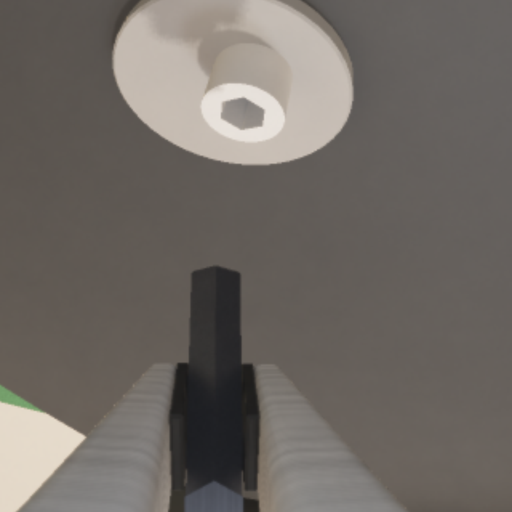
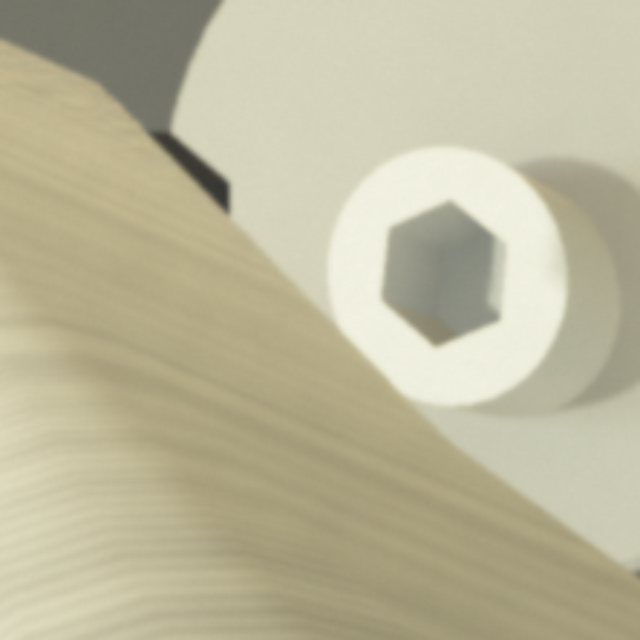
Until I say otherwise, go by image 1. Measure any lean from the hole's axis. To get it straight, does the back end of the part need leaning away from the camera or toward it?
Away from the camera
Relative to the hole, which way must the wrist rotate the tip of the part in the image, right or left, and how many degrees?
Right, 12 degrees
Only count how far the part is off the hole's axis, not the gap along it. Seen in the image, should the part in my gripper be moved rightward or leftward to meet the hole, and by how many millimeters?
Leftward, 2.8 mm
